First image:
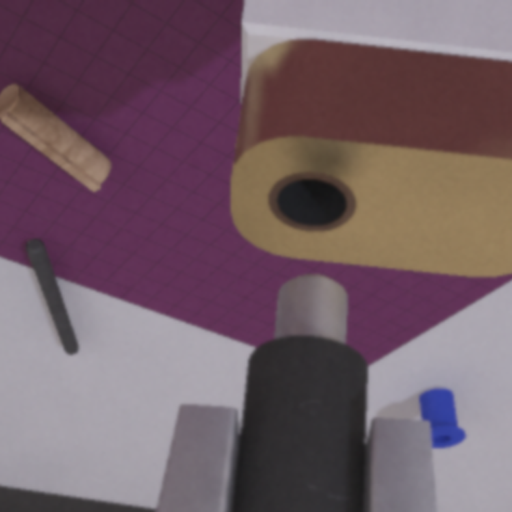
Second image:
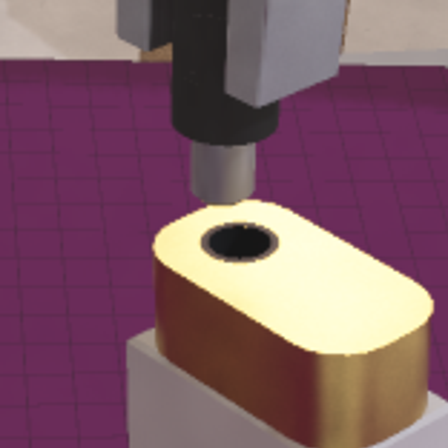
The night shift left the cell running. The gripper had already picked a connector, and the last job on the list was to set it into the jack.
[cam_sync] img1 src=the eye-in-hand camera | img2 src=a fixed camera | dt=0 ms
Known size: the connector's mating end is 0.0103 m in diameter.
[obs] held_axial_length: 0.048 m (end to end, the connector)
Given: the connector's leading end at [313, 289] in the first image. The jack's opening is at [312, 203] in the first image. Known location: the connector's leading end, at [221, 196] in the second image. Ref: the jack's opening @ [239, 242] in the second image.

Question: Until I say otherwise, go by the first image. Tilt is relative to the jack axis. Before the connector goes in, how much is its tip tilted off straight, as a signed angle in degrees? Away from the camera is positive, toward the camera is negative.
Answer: +2°

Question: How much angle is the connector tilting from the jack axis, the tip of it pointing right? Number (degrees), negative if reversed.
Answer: -1

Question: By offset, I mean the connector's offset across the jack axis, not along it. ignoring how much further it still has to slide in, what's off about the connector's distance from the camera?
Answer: it's too far

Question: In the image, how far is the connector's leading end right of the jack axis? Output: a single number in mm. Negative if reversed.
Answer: 1.3
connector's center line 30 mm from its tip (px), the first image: [300, 470]
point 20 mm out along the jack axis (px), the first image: [302, 316]
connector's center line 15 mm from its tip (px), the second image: [224, 115]
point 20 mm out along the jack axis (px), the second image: [240, 138]
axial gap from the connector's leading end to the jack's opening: 11.7 mm
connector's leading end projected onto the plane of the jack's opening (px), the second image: [221, 257]
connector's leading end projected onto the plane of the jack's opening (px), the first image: [318, 226]

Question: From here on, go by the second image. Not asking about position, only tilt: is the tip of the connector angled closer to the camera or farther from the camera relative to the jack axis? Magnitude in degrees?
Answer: closer, 1°

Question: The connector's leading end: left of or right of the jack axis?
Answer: left

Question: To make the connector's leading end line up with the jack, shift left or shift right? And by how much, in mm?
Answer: right, 3.0 mm
